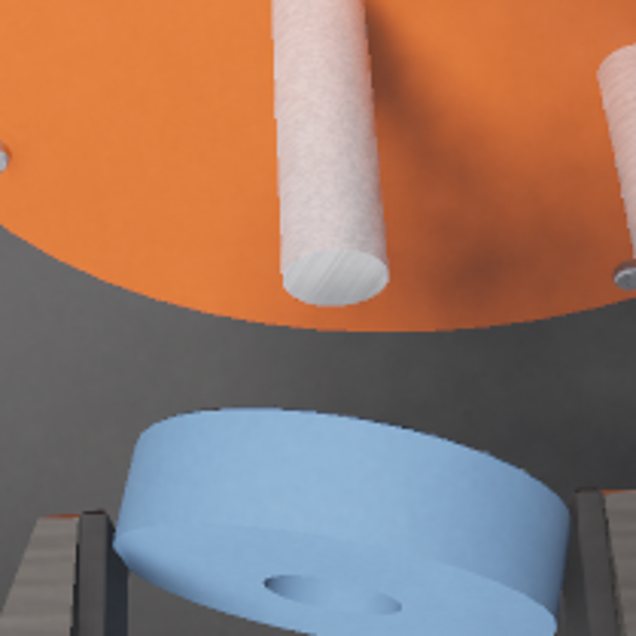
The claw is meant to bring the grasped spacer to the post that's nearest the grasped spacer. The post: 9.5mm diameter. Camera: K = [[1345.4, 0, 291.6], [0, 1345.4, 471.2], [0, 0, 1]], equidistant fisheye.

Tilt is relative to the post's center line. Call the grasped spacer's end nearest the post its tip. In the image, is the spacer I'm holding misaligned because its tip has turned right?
Yes

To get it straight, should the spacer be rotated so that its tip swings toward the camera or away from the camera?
Away from the camera

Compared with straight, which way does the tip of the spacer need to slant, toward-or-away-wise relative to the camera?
Away from the camera

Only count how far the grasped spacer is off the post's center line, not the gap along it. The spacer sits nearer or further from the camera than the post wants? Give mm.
Nearer, 8 mm.
